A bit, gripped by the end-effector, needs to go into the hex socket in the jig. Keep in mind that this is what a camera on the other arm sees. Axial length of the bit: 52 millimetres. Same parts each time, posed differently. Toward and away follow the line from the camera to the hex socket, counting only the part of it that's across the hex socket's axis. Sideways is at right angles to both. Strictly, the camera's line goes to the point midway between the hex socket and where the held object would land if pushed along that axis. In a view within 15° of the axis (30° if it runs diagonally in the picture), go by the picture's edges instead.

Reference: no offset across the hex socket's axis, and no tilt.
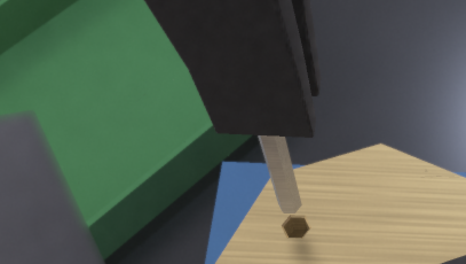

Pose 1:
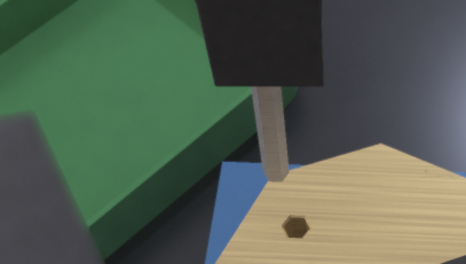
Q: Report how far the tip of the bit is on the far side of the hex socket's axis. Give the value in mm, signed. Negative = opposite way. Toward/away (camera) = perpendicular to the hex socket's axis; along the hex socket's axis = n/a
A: -1.2

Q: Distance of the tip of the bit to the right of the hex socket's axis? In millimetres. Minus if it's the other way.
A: -1.1

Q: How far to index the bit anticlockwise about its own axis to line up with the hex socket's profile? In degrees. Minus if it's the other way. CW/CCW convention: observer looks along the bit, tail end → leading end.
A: -5

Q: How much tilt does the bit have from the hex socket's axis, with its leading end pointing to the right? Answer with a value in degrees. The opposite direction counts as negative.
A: -5
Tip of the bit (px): (276, 173)
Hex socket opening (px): (296, 226)
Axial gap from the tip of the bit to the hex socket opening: 27.3 mm

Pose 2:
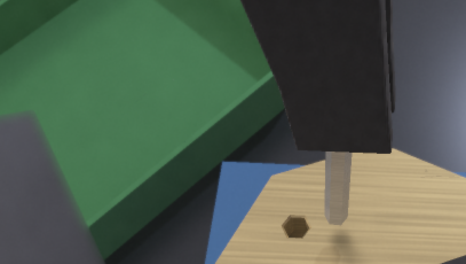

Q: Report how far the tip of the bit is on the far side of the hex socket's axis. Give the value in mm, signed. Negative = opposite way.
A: -3.0

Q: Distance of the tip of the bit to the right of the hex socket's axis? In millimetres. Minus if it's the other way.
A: 10.0

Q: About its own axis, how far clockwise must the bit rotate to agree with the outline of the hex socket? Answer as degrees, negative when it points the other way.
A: 0

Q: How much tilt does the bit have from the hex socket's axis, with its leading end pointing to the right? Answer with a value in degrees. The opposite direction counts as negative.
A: -6
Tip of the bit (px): (336, 216)
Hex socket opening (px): (296, 226)
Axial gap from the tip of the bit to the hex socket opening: 5.9 mm

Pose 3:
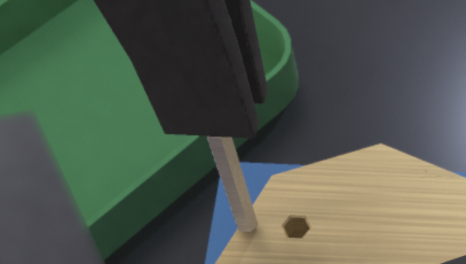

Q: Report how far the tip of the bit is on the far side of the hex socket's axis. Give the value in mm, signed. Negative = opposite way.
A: 4.3

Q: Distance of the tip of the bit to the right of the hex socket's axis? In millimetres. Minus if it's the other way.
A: -11.2

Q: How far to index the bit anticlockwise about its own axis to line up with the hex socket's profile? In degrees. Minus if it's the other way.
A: 3
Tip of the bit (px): (247, 224)
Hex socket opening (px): (296, 226)
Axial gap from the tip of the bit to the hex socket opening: 0.5 mm

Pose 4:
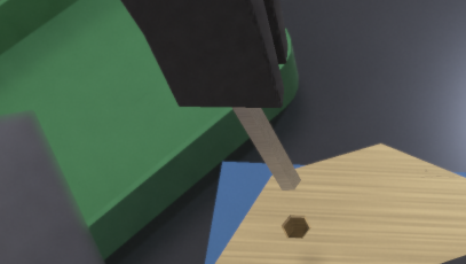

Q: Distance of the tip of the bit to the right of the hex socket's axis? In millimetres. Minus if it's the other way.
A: 1.2

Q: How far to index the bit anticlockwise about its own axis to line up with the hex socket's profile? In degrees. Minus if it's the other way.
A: -2

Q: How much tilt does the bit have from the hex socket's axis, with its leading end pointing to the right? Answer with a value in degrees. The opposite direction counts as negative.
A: 9
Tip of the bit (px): (289, 181)
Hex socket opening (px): (296, 226)
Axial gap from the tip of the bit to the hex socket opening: 21.0 mm

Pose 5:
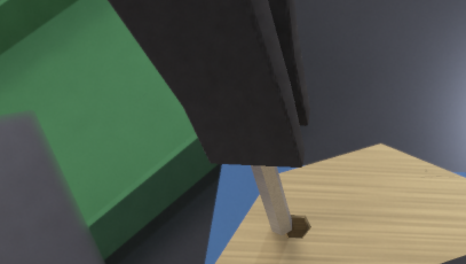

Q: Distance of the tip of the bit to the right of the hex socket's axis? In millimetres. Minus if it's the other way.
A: -3.3

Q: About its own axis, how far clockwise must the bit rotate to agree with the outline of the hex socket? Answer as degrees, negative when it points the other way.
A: -23

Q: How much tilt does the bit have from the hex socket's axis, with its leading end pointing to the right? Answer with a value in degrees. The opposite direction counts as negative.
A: 0
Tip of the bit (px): (282, 226)
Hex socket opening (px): (296, 226)
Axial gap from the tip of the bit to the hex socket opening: 0.1 mm

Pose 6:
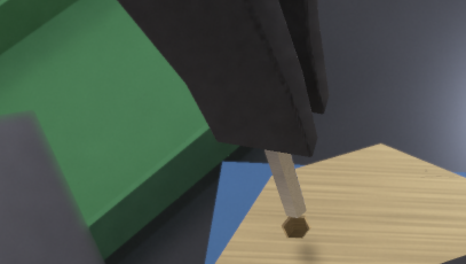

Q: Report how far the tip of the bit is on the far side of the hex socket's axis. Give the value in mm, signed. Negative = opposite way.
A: -1.5

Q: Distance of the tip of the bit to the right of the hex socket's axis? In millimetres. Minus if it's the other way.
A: 0.9

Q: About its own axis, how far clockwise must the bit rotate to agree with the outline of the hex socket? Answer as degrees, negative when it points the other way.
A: -12

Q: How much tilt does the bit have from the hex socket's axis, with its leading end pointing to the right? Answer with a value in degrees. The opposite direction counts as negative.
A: 1
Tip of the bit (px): (295, 208)
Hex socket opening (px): (296, 226)
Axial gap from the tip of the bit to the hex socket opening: 11.0 mm

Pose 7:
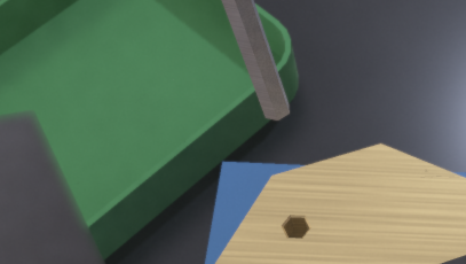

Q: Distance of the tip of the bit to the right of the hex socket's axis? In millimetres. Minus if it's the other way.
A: 2.5

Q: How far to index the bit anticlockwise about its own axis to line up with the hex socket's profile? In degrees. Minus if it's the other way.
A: 18

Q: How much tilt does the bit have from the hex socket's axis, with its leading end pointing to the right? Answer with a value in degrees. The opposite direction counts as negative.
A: 4
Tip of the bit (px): (277, 112)
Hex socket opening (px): (296, 226)
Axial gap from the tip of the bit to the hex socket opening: 47.7 mm
